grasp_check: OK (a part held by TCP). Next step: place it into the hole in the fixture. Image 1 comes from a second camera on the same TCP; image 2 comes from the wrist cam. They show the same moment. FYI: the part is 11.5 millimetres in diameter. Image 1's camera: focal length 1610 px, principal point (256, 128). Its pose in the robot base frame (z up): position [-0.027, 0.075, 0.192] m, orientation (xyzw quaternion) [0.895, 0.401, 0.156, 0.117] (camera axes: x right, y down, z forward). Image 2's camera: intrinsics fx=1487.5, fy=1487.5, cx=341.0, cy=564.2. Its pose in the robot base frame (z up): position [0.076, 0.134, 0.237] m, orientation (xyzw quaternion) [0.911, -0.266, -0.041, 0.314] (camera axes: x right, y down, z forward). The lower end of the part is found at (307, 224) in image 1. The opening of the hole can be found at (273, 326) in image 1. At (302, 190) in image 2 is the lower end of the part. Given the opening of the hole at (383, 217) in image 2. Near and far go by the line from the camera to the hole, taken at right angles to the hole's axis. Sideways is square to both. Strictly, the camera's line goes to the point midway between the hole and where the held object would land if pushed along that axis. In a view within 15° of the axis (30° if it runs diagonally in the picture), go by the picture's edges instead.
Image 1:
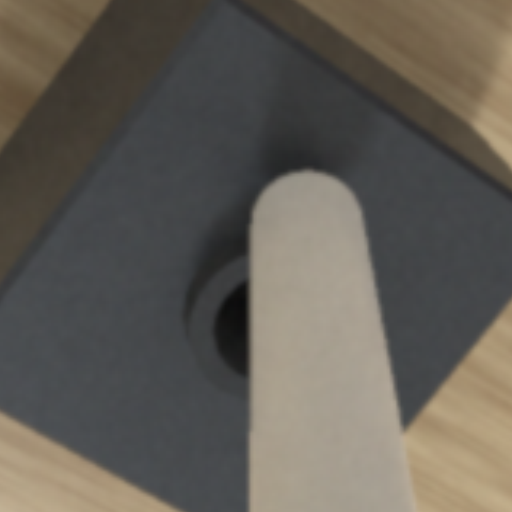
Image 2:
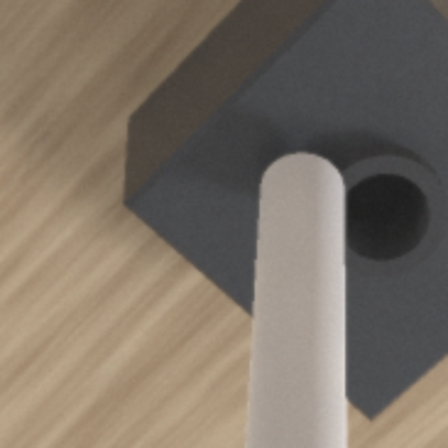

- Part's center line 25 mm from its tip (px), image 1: (315, 320)
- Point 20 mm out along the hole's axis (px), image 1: (314, 421)
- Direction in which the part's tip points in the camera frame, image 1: [0.00, -0.29, 0.96]
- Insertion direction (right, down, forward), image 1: [-0.19, -0.34, 0.92]
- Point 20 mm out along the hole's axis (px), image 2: (401, 280)
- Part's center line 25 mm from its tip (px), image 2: (299, 299)
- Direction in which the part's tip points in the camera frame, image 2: [0.00, -0.73, 0.69]
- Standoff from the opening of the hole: 1.3 mm
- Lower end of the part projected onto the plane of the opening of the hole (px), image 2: (301, 186)
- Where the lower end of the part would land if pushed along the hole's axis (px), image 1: (304, 219)

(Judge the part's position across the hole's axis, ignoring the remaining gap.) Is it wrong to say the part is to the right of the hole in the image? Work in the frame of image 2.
Yes

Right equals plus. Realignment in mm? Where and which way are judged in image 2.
10.2 mm

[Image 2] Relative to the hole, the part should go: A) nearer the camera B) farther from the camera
B

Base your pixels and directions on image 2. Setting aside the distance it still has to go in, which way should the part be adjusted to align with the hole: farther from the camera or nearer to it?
Farther

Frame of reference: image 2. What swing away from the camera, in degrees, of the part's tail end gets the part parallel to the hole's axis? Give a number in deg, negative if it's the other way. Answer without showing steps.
-8.8

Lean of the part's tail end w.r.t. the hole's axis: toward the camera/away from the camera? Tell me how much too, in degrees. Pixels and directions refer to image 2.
8.8° away

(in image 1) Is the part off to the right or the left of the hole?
It's off to the right.

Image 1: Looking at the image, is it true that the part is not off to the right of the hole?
No
